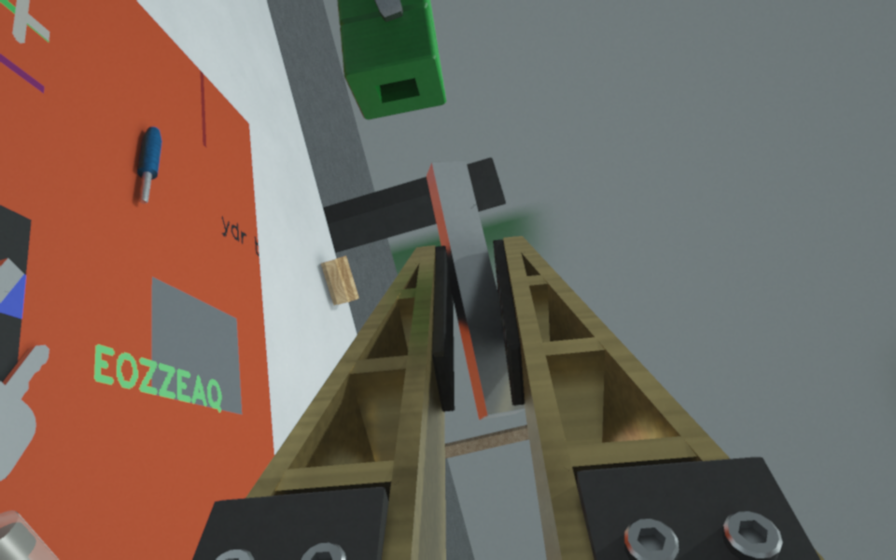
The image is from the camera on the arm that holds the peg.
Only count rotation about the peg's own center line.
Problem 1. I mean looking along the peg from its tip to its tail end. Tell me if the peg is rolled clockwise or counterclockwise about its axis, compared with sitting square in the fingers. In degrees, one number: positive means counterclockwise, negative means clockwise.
21
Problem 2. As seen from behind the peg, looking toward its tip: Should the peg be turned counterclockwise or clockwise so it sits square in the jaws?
counterclockwise
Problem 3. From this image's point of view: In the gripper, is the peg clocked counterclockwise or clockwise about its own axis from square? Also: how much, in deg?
21° clockwise
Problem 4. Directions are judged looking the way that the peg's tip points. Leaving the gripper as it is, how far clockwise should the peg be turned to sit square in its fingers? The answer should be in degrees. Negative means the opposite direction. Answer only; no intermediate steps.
-21
